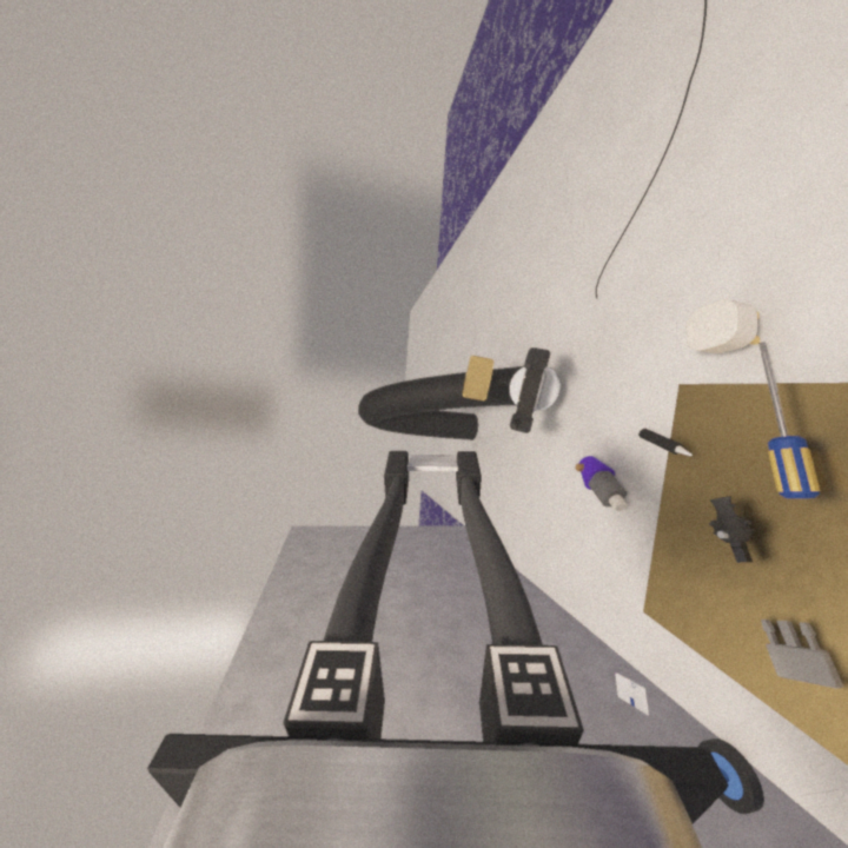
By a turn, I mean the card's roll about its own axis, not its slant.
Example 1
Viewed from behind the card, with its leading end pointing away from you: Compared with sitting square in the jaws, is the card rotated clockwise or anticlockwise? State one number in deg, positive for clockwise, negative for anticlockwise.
0
